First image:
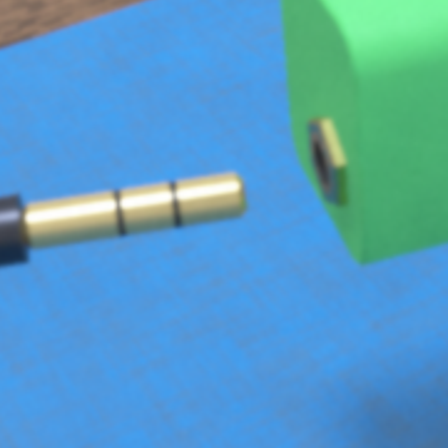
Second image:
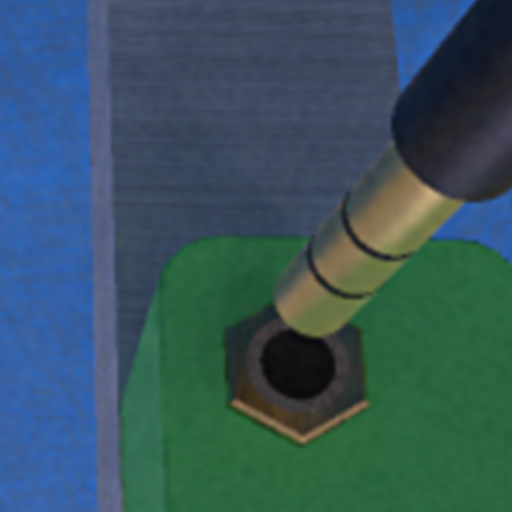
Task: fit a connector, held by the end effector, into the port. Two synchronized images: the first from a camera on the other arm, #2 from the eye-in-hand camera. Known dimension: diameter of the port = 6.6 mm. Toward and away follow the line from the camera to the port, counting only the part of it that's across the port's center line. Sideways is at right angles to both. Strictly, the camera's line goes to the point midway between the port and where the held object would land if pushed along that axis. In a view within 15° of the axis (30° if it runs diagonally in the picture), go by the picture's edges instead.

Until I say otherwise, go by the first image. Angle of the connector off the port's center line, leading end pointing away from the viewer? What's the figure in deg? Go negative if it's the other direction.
-7

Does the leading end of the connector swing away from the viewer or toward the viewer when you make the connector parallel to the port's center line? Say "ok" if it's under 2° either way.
Away

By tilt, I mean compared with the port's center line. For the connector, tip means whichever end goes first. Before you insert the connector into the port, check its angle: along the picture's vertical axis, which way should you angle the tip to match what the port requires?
Up

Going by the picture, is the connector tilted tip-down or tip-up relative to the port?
tip-down
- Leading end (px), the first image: [245, 194]
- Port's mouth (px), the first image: [321, 163]
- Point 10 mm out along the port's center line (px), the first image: [251, 179]
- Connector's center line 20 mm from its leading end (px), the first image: [98, 216]
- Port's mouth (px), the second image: [298, 363]
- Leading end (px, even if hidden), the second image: [308, 302]
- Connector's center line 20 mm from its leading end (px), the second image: [402, 199]
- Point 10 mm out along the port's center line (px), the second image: [320, 322]
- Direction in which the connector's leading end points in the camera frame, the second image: [-0.22, 0.43, 0.87]
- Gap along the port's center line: 11.4 mm
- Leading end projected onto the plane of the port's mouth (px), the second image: [282, 350]
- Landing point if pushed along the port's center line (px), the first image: [324, 175]

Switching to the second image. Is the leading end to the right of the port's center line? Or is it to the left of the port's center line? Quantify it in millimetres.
Left, 1.6 mm
